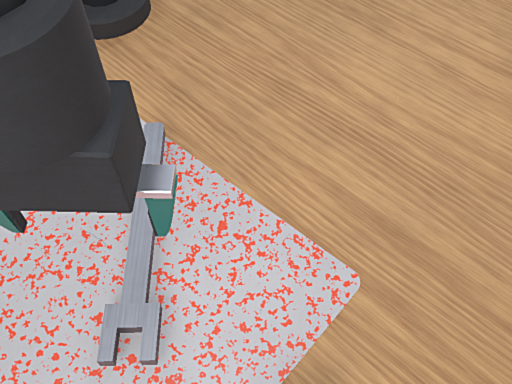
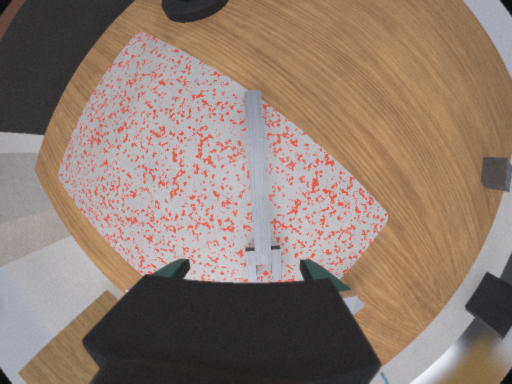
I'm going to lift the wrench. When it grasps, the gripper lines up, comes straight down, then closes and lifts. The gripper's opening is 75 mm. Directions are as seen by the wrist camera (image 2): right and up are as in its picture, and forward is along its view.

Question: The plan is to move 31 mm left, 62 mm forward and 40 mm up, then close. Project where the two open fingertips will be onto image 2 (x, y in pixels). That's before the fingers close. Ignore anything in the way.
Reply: [180, 201] and [254, 200]

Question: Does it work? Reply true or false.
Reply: false

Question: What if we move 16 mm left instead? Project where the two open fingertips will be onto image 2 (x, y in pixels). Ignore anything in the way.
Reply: [169, 261] and [275, 265]

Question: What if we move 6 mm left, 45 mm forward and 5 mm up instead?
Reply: [199, 240] and [282, 240]

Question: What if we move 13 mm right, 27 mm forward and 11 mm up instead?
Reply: [214, 239] and [307, 238]

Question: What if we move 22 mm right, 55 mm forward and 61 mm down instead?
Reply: [232, 298] and [305, 296]

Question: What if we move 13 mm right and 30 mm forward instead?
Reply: [216, 251] and [306, 250]

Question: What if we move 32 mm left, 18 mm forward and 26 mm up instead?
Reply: [158, 221] and [252, 223]

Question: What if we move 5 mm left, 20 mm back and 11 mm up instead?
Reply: [170, 257] and [299, 259]

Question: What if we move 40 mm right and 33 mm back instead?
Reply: [245, 290] and [377, 276]
